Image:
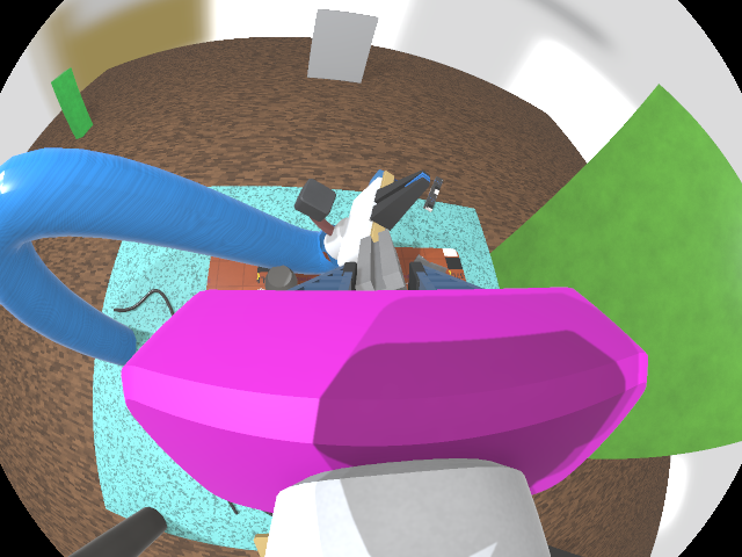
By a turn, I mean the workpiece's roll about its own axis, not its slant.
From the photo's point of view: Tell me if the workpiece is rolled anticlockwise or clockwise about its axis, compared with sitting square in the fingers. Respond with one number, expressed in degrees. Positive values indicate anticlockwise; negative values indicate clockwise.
+20

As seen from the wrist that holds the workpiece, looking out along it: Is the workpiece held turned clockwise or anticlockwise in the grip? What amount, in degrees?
20 degrees anticlockwise

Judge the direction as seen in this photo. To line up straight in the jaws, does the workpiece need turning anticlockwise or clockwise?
Clockwise
